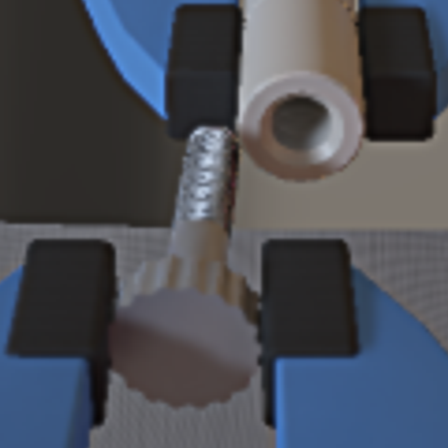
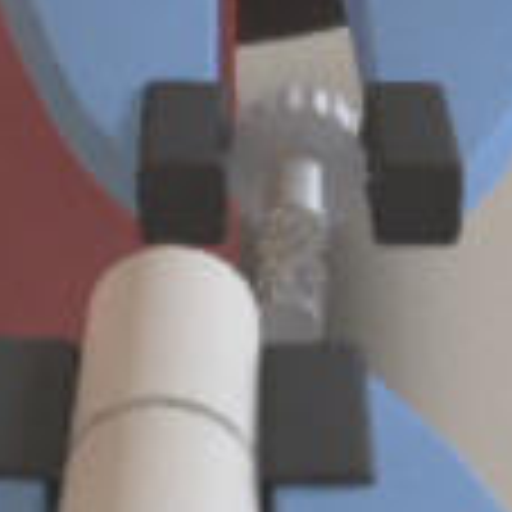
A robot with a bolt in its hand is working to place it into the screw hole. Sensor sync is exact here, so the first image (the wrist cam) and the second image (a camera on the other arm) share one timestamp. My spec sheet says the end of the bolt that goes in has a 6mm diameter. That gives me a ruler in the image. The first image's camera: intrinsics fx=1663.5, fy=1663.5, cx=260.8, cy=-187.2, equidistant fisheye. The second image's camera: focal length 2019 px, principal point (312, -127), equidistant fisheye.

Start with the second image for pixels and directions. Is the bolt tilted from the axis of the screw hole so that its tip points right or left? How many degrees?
Left, 2°
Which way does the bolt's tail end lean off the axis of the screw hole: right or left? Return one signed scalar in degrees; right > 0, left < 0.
+2
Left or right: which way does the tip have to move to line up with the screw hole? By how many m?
Left, 0.0095 m
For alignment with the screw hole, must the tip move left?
Yes
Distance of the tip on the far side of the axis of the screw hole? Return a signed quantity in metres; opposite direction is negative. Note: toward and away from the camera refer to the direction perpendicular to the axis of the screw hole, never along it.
+0.0015
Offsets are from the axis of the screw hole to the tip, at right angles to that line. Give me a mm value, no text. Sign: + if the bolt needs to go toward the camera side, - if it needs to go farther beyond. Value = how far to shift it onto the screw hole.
1.5
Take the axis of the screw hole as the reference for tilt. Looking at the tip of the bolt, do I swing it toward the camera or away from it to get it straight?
Away
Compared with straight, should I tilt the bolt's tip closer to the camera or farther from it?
Farther from the camera.
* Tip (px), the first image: (214, 148)
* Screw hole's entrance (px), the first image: (301, 129)
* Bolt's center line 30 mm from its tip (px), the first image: (188, 313)
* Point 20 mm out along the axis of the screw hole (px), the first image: (302, 228)
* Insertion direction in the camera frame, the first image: [0.01, -0.31, 0.95]
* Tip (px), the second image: (287, 328)
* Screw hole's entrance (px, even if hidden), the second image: (173, 317)
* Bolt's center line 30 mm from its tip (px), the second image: (296, 174)
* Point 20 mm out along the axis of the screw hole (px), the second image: (182, 204)
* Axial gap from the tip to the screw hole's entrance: 0.0012 m
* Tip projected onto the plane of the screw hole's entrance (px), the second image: (287, 336)
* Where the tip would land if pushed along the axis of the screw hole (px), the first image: (215, 142)
